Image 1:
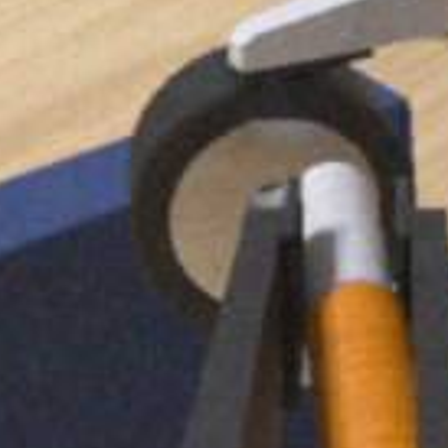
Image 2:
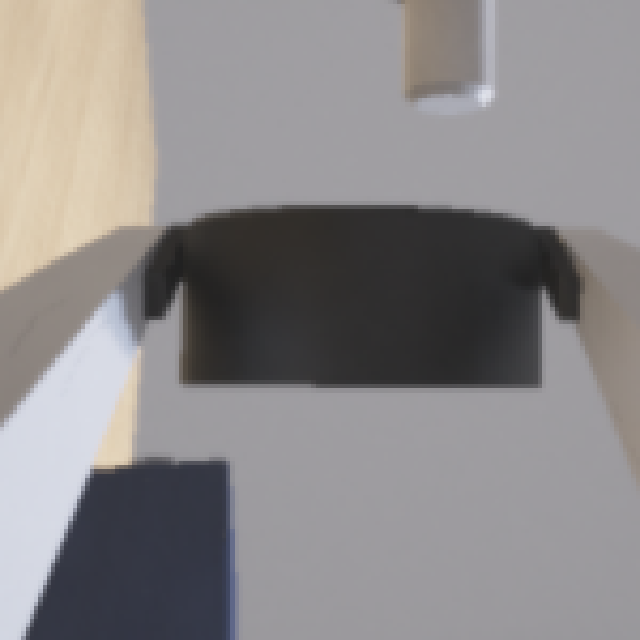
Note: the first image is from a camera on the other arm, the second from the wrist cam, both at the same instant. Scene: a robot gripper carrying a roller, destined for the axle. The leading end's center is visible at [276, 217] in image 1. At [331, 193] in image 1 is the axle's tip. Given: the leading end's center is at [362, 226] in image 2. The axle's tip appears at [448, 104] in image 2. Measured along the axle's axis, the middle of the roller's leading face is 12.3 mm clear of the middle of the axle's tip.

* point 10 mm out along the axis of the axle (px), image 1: [325, 160]
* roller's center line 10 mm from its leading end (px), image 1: [267, 185]
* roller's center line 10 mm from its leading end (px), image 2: [361, 315]
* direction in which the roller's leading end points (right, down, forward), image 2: [0.01, -0.99, 0.16]
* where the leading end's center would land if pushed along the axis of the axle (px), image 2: [363, 120]
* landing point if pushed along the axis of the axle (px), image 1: [281, 261]
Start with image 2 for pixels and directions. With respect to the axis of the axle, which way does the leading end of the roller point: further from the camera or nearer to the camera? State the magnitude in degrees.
nearer, 5 deg
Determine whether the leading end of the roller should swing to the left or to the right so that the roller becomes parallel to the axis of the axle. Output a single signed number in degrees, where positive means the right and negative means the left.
0
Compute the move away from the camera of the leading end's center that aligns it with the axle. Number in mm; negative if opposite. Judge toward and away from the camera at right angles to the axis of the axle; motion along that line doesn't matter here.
-6.2
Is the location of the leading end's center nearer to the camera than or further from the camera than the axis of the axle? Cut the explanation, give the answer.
further
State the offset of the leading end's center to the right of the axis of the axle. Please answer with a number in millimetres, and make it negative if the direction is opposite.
-9.5
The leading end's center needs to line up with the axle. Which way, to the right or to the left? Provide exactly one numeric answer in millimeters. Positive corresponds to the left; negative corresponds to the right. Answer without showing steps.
-9.5
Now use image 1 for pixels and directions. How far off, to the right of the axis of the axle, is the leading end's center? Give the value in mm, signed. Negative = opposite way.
-7.5
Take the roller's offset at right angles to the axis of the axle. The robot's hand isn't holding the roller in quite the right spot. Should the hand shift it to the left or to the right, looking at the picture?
It should shift it to the right.
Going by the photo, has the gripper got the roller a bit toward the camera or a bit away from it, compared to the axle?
A bit away from the camera, 8.5 mm.
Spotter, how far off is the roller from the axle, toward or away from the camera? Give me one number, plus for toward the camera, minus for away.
-8.5 mm
